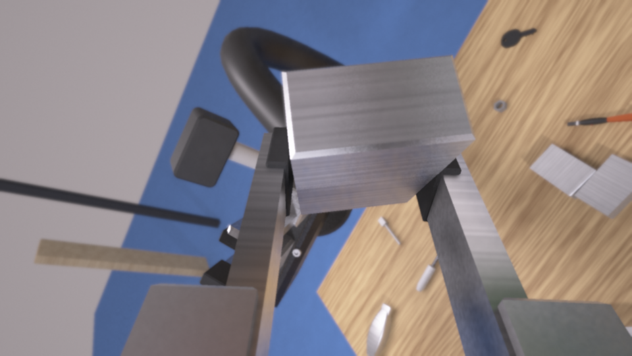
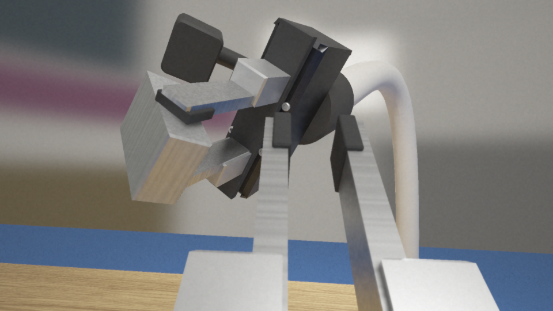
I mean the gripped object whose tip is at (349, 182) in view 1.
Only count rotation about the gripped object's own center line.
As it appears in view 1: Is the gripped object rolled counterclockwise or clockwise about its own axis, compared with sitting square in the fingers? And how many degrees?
9 deg counterclockwise
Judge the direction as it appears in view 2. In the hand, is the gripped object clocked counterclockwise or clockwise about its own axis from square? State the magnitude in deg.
9 deg clockwise
